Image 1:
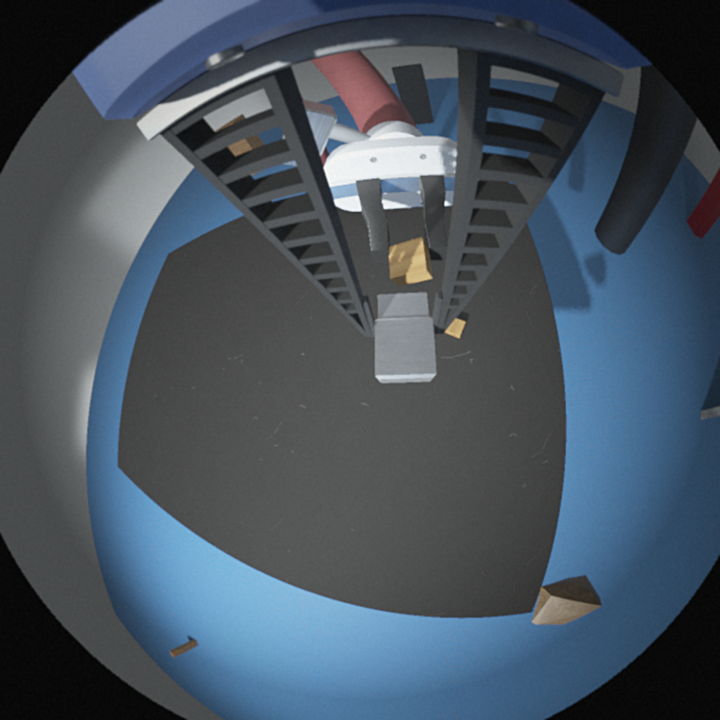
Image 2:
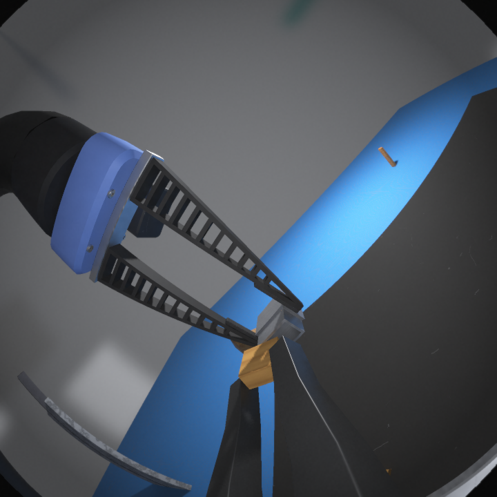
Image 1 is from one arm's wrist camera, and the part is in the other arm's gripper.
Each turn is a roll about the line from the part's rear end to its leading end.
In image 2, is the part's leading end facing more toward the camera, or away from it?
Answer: away
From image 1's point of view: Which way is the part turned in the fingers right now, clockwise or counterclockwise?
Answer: counterclockwise
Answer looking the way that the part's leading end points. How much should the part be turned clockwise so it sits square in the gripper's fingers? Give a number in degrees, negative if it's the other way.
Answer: -23
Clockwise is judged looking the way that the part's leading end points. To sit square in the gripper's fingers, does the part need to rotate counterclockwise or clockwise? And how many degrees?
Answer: counterclockwise, 23°
